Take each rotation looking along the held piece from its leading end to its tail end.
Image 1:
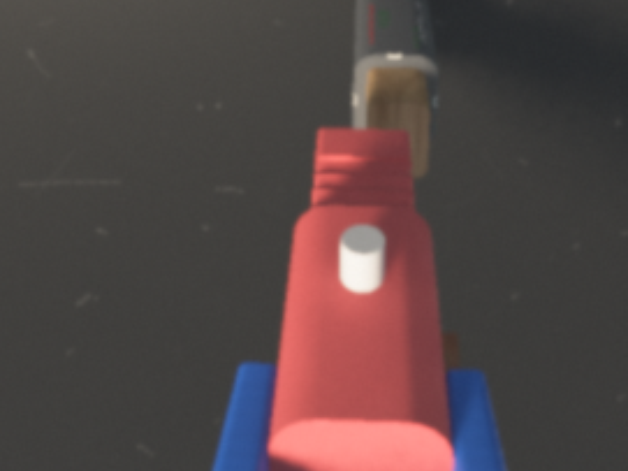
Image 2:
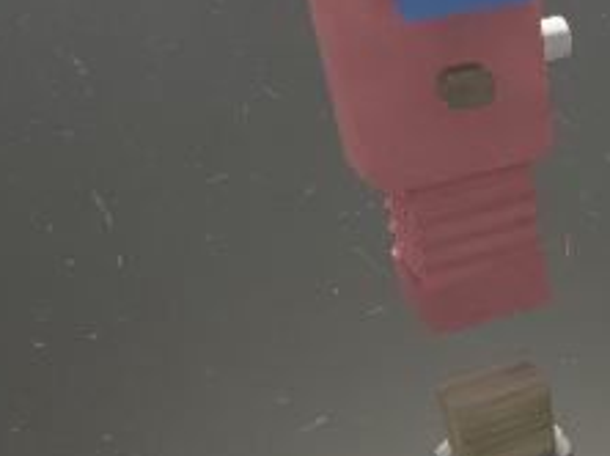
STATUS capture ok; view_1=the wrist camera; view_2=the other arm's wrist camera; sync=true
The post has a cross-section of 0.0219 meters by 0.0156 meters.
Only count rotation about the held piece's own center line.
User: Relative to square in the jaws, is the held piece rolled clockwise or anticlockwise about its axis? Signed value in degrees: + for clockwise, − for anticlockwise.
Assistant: 0
